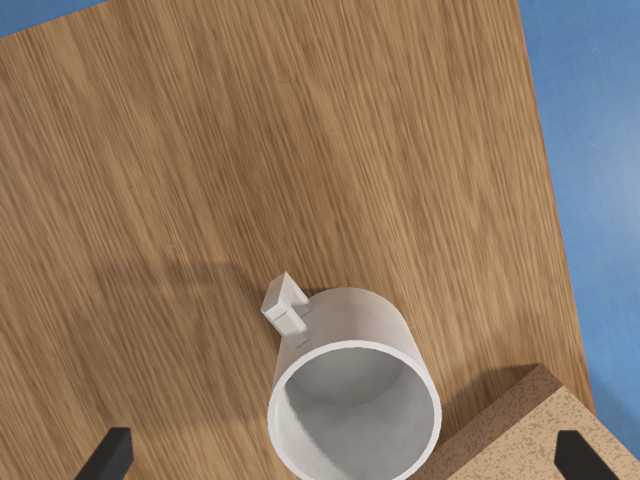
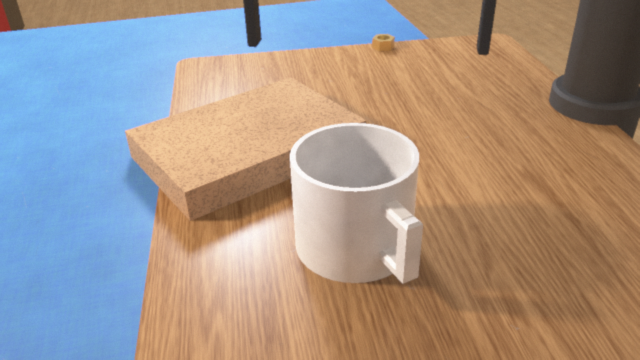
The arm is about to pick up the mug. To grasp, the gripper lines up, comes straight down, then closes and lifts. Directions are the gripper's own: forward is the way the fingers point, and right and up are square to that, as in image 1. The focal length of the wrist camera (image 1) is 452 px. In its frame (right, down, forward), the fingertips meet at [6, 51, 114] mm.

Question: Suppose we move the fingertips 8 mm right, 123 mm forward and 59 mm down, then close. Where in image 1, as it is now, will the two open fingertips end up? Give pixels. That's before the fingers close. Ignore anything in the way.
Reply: [248, 387] and [441, 388]

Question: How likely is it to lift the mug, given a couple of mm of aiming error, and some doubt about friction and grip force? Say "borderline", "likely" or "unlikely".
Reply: likely
